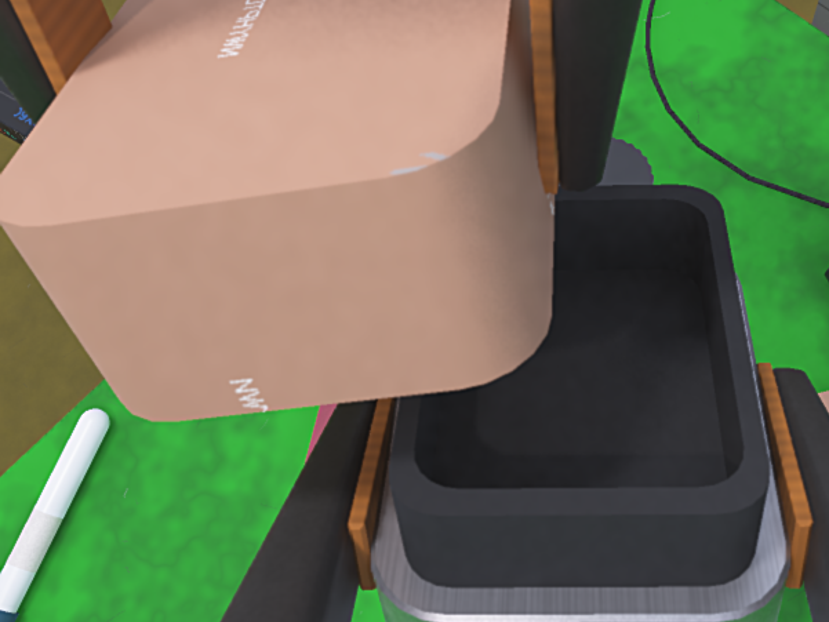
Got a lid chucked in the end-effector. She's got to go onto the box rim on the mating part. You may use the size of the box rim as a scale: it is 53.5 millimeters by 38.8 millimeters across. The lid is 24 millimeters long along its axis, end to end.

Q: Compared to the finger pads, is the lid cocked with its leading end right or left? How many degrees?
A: right, 10°
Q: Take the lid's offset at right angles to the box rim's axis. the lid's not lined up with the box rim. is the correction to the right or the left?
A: to the right
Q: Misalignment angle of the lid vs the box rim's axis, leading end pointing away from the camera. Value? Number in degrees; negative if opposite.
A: -2
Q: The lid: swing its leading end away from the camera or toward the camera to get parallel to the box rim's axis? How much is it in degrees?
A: away, 2°
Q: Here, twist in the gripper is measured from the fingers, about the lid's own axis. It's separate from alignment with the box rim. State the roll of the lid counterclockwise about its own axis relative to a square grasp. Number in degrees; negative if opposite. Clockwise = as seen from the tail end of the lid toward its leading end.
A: 7
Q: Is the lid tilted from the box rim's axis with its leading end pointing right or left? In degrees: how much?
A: right, 9°
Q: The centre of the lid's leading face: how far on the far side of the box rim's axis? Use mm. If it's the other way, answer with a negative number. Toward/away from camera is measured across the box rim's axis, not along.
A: 9.6
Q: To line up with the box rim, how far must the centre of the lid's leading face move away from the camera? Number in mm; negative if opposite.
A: -9.6
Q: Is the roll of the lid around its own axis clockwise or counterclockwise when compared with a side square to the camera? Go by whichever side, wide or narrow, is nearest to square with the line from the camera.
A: clockwise
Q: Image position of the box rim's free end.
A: (576,323)
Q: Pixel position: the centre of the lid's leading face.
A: (364,215)
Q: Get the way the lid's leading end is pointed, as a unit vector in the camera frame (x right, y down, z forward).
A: [0.18, 0.73, 0.66]
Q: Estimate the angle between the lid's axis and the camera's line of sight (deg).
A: 57°
